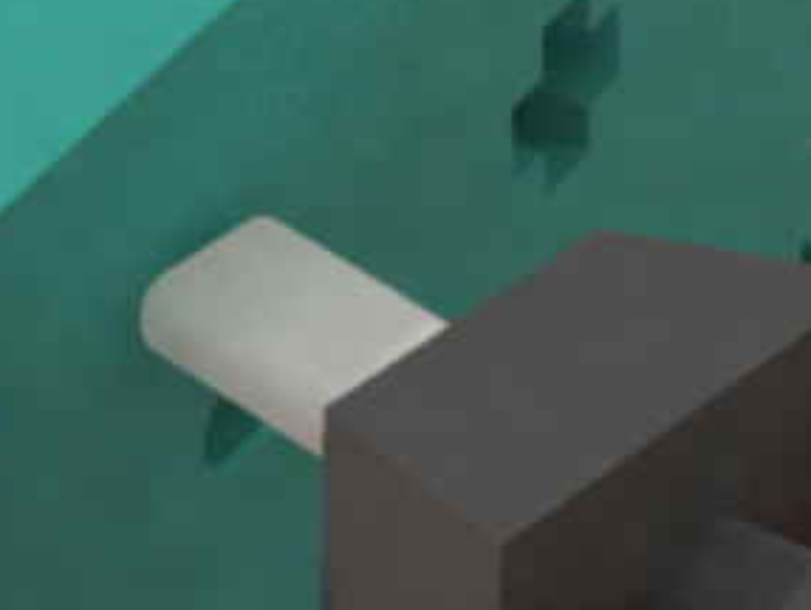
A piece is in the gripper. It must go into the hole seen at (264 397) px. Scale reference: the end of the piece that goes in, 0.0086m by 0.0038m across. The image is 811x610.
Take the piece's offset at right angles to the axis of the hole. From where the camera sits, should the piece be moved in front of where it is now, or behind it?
behind
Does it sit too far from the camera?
No.
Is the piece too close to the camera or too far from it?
Too close
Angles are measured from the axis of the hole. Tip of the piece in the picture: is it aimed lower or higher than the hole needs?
higher
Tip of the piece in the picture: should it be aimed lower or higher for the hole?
lower
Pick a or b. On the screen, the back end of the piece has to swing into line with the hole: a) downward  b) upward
b
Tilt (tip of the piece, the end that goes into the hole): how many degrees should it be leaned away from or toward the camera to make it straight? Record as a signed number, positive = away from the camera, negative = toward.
-7°
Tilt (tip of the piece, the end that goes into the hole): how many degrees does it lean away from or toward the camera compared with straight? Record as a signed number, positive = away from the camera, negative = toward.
7°
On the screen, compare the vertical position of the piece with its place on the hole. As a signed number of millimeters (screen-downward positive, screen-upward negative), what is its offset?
-4 mm
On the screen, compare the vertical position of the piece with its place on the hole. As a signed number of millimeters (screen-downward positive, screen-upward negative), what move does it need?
+4 mm
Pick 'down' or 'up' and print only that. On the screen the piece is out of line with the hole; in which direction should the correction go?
down
